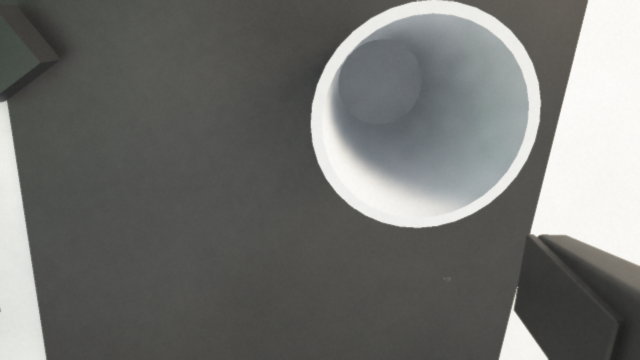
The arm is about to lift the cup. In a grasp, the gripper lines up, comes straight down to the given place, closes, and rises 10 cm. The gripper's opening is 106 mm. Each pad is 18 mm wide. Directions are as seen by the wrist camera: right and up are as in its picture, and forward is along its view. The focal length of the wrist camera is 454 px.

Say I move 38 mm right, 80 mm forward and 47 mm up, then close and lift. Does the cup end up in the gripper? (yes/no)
yes
